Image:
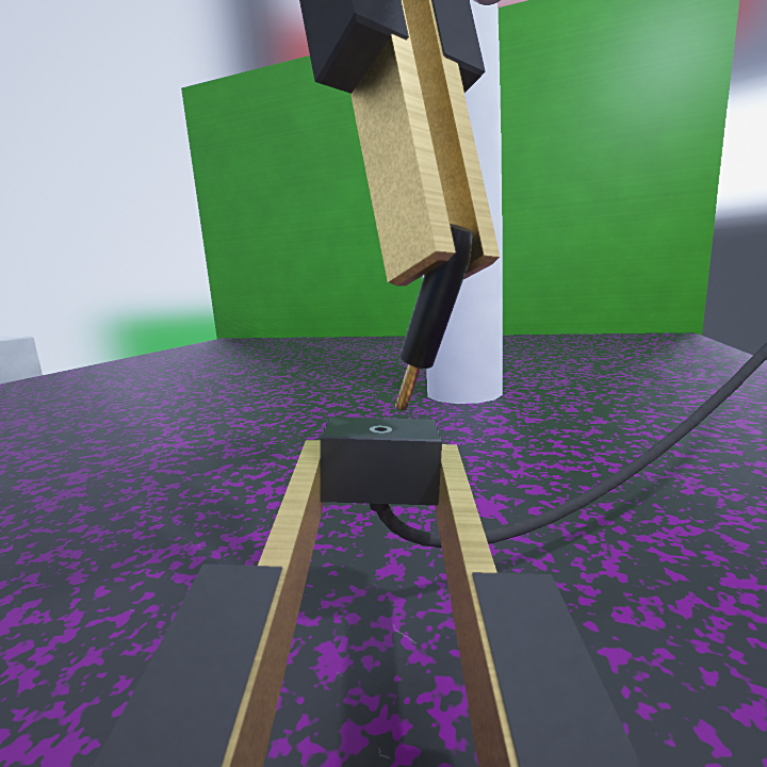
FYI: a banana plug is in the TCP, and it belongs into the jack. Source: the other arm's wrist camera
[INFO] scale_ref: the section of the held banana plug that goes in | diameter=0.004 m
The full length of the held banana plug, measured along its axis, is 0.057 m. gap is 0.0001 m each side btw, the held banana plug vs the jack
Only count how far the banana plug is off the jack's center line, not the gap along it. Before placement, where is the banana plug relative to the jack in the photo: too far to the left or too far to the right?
It's too far to the right.

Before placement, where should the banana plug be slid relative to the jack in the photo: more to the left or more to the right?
It should be slid more to the left.

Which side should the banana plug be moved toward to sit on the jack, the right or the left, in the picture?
left

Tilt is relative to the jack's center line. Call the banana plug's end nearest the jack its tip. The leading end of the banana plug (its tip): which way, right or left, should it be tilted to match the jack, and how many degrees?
Right, 13°

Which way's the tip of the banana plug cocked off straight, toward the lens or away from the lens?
Away
